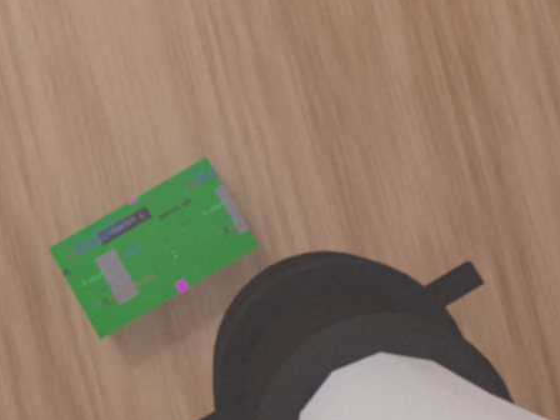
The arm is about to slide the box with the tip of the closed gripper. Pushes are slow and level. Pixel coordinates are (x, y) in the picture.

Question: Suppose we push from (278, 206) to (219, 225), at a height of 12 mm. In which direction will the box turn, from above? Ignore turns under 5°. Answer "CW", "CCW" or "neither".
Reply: neither
